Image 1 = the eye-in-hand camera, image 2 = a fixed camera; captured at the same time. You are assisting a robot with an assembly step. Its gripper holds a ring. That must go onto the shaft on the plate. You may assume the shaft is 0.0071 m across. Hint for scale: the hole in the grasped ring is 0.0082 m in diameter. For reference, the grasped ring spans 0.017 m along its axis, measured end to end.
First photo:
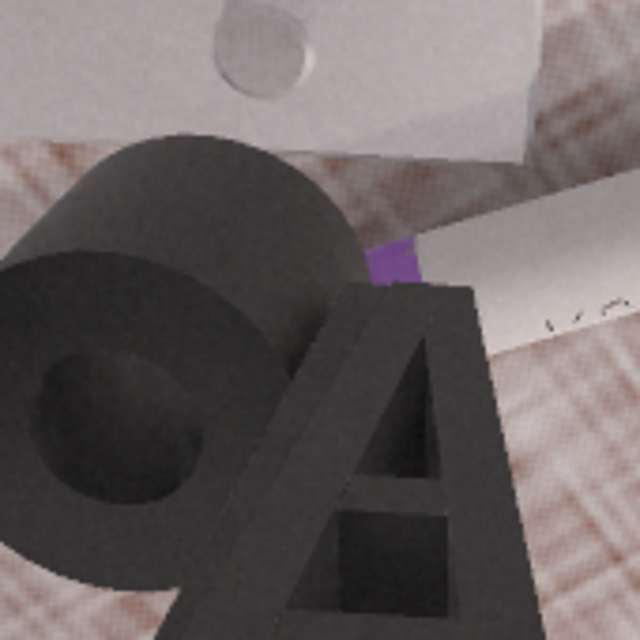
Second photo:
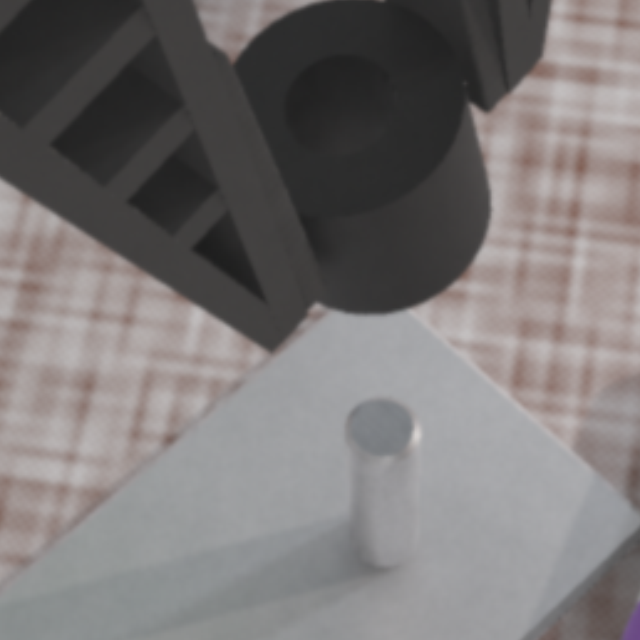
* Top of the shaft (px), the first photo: (262,55)
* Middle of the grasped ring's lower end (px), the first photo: (211,289)
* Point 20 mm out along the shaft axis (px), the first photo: (238,166)
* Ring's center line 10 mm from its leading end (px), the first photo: (157,367)
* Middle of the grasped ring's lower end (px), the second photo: (378,212)
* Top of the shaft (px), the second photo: (382,427)
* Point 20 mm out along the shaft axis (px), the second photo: (380,321)
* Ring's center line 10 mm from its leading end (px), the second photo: (356,150)
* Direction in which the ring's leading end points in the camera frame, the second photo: [0.18, 0.41, 0.90]
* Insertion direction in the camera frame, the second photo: [0.02, 0.49, 0.87]
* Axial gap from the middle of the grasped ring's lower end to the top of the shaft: 37 mm
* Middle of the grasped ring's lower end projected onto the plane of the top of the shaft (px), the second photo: (381,427)
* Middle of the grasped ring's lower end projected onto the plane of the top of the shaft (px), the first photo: (262,54)
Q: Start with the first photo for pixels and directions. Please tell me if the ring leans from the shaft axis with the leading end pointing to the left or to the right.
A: Right
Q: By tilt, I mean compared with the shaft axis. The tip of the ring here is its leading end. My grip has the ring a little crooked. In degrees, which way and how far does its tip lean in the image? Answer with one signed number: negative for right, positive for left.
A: -10°
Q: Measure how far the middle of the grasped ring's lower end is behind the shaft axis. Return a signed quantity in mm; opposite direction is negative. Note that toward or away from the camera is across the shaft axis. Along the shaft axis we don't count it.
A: 0
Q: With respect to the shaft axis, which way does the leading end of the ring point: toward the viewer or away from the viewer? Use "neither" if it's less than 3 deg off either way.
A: neither
